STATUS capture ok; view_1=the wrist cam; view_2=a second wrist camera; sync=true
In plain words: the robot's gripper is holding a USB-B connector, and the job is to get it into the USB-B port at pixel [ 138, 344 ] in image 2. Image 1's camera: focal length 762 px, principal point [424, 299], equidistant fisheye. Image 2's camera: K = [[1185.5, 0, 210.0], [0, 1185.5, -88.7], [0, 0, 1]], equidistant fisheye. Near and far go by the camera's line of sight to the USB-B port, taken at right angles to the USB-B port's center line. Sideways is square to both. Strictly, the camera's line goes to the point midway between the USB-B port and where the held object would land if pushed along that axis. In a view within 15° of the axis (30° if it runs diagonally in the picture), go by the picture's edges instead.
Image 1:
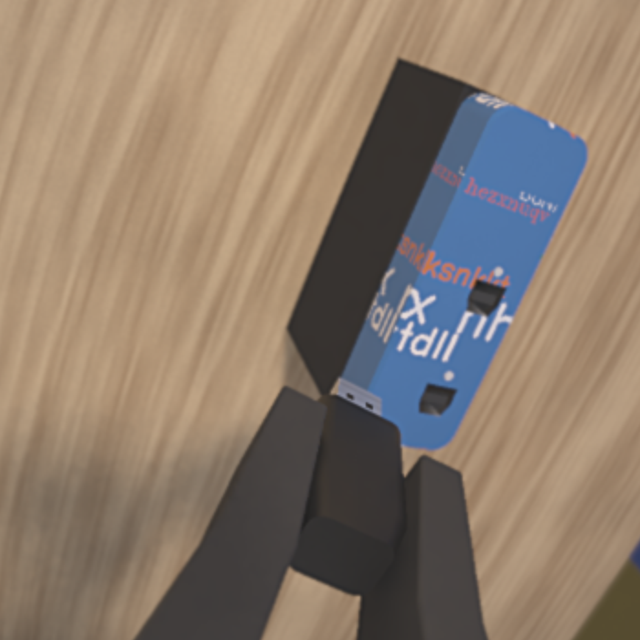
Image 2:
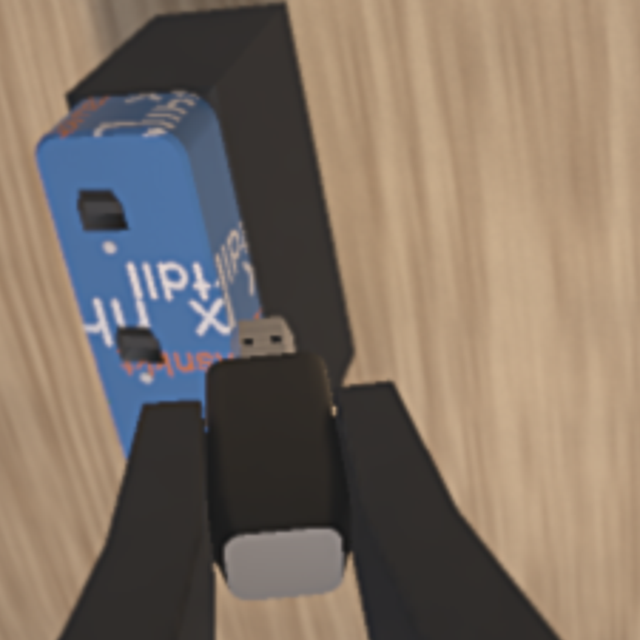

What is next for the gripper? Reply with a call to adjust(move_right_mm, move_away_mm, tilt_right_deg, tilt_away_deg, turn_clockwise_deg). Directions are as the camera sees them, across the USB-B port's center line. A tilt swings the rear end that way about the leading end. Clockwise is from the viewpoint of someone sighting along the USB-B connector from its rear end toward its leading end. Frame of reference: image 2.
adjust(-14.9, 34.4, -16, 13, -7)
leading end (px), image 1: [350, 404]
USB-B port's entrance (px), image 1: [484, 299]
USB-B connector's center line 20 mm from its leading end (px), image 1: [346, 462]
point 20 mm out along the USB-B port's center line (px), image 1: [531, 342]
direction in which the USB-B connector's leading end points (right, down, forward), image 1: [-0.06, -0.30, 0.95]
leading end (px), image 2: [261, 341]
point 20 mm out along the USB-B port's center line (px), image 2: [87, 416]
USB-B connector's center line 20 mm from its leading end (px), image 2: [270, 430]
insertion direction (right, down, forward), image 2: [0.34, -0.26, 0.91]
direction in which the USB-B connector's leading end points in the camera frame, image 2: [-0.01, -0.20, 0.98]
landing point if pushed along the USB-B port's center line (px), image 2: [310, 249]
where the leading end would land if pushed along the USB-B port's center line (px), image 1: [313, 339]
